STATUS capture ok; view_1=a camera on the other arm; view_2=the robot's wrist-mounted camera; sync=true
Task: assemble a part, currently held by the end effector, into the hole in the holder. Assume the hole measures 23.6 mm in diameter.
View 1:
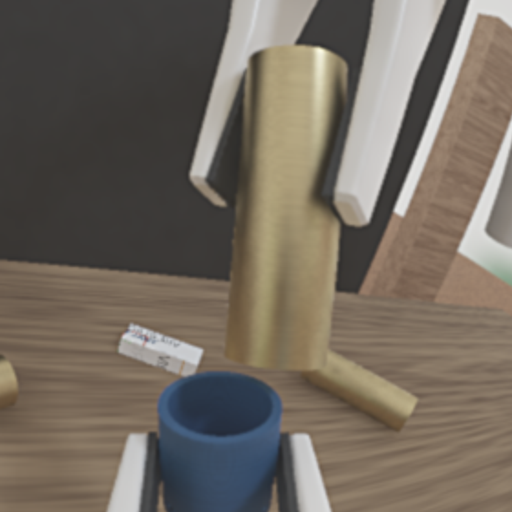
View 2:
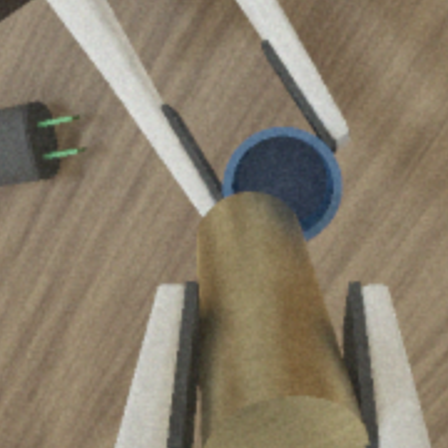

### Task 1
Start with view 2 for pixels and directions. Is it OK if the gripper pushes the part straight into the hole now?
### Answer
Not yet. Tilt the part's back end 7 degrees left and 19 degrees up in the image, pivoting on its leading end. Move the part 7.3 mm right and 11.3 mm up in the image. Then push it straight in.
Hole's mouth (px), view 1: (220, 403)
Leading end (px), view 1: (275, 359)
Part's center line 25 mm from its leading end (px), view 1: (285, 247)
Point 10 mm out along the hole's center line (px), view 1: (221, 365)
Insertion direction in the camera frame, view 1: [0.00, 0.92, 0.39]
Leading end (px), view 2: (249, 239)
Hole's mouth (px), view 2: (282, 186)
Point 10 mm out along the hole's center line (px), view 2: (282, 189)
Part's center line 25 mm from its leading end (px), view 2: (259, 299)
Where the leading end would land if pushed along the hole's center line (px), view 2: (251, 234)
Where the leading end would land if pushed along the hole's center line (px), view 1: (272, 390)
